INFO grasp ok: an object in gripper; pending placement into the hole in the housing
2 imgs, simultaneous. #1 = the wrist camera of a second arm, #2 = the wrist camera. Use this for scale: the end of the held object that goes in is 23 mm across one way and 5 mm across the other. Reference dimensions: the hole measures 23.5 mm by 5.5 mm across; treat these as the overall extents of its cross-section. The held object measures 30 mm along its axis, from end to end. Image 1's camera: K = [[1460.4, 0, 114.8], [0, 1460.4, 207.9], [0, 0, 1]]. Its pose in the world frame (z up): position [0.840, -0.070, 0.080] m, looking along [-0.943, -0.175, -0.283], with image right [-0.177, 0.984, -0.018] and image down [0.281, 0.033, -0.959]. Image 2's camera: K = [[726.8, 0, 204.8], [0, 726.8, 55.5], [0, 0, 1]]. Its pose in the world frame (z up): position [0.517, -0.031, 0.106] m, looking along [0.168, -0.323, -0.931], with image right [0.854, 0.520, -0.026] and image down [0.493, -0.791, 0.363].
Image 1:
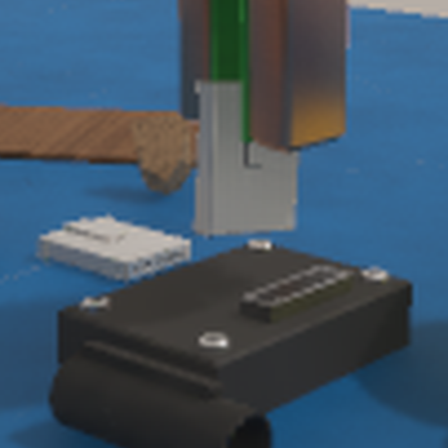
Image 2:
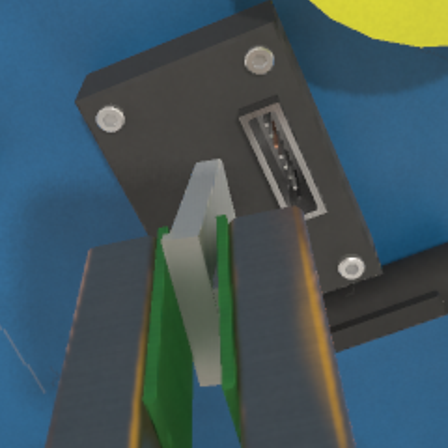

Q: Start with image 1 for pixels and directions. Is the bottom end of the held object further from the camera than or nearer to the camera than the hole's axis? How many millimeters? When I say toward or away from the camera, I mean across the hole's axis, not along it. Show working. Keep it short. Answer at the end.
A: Image 1: leading end at [244, 231], hole at [297, 285]
Image 2: leading end at [222, 216], hole at [283, 166]
Let g be the gap along the axis, d the offset away from image 1's camera, and s the offset to the right in image 1
s ≈ -10.6 mm
In image 1 it looks 10.7 mm out along the axis: 0.94 g + 0.33 d + 0.01 s = 10.7
In image 2 it looks -12.6 mm across the axis (right is positive): -0.8 d + 0.6 s = -12.6
Solving: g = 8.8 mm, d = 7.8 mm
Answer: Further, 7.8 mm

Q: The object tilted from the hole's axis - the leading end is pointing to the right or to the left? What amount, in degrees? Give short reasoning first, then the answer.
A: Leading end at [244, 231]
10 mm back along its center line: [247, 182]
If it were straight, that would be at [245, 183]
The difference has a component of 2.2 px to the right
At about 4.99 px/mm, that's 2.2 / 4.99 = 0.4 mm
Its back end leans asin(0.4 / 10) = 2° that way, so its leading end points to the left
Answer: Left, 2°

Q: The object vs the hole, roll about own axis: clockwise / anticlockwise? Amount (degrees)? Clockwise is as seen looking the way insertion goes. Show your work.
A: Across its leading end, its midline runs from [200, 234] to [287, 228]
Matched to the hole, that would run from [207, 236] to [280, 226]
So it's rolled about 10° clockwise
Answer: Clockwise, 10°

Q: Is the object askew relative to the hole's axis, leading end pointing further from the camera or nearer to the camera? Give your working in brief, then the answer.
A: If it were straight, the object would be seen about 73° from end-on
It's seen about 81° from end-on
Its back end leans 81 - 73 = 8° further from the camera, so its leading end points nearer to the camera
Answer: Nearer

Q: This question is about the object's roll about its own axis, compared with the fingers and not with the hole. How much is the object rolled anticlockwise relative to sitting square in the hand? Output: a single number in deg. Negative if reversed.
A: -1
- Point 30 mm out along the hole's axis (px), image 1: [300, 138]
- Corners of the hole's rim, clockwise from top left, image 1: [248, 297], [322, 268], [344, 274], [270, 303]
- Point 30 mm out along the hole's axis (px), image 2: [298, 264]
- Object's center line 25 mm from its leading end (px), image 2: [203, 294]
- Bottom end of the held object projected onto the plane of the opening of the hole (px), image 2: [222, 191]
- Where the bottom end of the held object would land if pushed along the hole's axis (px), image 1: [244, 271]

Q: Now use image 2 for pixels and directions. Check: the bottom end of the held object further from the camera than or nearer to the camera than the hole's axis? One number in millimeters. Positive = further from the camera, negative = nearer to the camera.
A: 4.9
